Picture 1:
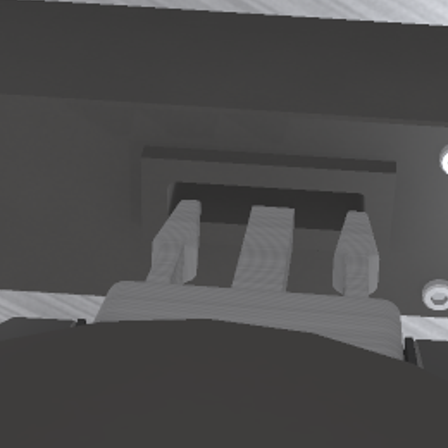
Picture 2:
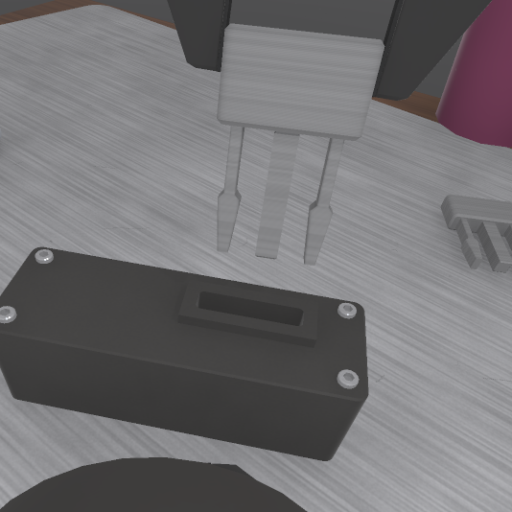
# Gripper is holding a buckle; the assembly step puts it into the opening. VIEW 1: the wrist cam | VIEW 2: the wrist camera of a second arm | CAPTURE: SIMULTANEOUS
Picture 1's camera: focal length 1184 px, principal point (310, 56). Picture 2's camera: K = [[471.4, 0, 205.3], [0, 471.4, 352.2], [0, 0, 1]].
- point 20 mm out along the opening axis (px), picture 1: (257, 295)
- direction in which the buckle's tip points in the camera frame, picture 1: [0.04, -0.22, 0.97]
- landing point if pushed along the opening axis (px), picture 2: (258, 293)

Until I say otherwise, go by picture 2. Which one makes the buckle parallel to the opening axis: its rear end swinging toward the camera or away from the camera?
toward
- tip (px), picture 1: (272, 225)

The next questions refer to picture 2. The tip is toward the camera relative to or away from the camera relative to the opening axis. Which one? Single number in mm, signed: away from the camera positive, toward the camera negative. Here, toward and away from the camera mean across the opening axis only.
6.7

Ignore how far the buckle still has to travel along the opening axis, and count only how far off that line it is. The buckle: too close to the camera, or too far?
Too far
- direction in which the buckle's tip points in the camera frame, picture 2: [-0.09, 0.82, 0.56]
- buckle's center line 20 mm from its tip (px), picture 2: (279, 175)
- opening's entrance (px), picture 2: (250, 308)
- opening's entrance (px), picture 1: (266, 207)
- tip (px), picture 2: (266, 254)
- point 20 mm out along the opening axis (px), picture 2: (261, 248)
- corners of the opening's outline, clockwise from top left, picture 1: (167, 181), (368, 193), (364, 232), (167, 219)
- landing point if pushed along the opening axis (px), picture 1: (278, 169)
